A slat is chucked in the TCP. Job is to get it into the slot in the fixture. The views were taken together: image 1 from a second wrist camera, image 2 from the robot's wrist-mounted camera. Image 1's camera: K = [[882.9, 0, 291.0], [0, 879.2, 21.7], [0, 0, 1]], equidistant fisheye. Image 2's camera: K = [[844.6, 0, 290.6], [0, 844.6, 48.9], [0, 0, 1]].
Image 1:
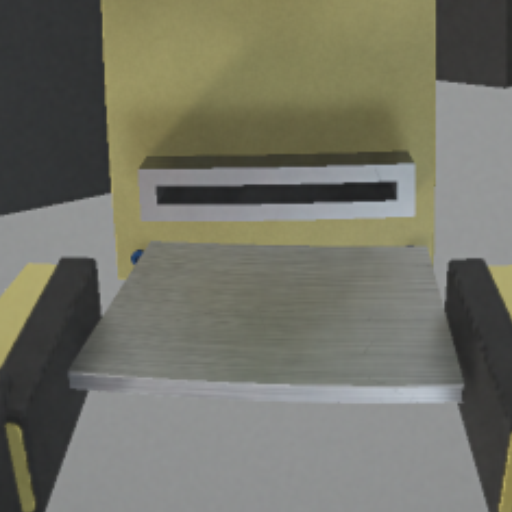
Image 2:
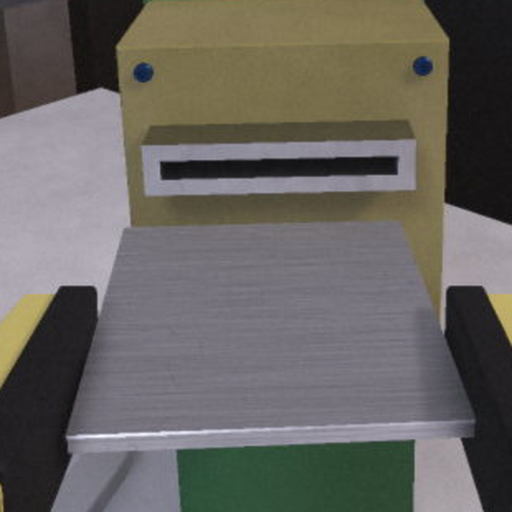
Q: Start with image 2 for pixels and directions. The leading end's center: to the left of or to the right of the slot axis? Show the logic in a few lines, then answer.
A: Leading end at [263, 229], slot at [279, 168]
Gap along the axis ≈ 29.0 mm
Pushed straight in, it lands at [267, 160]
Its miss has a component of 12.2 px to the left
Scale that way ≈ 4.93 px/mm
Offset = 12.2 / 4.93 = 2.5 mm
=> left

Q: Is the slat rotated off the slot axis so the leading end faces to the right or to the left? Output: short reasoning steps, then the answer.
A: Leading end at [263, 229]
30 mm back along its center line: [268, 336]
If it were straight, that would be at [256, 336]
The difference has a component of 11.9 px to the right
At about 7.39 px/mm, that's 11.9 / 7.39 = 1.6 mm
Its tail end leans asin(1.6 / 30) = 3° that way, so its leading end points to the left
=> left

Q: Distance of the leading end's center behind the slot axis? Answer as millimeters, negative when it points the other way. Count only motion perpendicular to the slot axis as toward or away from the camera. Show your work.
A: Image 2: leading end at [263, 229], slot at [279, 168]
Image 1: leading end at [287, 251], slot at [276, 194]
Let g be the gap along the axis, d the offset away from image 2's camera, and s the offset to the right in image 2
s ≈ -2.5 mm
In image 2 it looks 10.4 mm out along the axis: 0.41 g + 0.91 d + 0.02 s = 10.4
In image 1 it looks 9.6 mm out along the axis: 0.28 g - 0.96 d + 0.02 s = 9.6
Solving: g = 29.0 mm, d = -1.6 mm
=> -1.6

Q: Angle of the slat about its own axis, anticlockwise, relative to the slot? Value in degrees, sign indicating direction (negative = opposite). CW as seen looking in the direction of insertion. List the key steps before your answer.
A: Across its leading end, its midline runs from [124, 233] to [399, 226]
Matched to the slot, that would run from [124, 236] to [399, 223]
So it's rolled about 1° clockwise
=> -1

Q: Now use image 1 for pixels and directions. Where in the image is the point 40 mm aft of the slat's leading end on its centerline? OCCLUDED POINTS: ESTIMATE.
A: [268, 358]

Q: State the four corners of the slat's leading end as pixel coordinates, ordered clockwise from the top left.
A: [151, 240], [427, 245], [426, 258], [151, 253]

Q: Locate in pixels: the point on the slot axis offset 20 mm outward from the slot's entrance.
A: [274, 225]

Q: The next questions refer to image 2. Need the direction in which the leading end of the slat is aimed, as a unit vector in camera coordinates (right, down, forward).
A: [-0.06, -0.28, 0.96]

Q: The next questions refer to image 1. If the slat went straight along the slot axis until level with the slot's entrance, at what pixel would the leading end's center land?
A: [288, 202]

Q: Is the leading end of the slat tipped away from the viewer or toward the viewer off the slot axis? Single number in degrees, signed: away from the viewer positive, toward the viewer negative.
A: 0

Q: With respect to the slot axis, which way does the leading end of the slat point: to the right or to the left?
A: right

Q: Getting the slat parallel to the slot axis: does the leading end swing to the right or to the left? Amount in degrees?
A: left, 3°
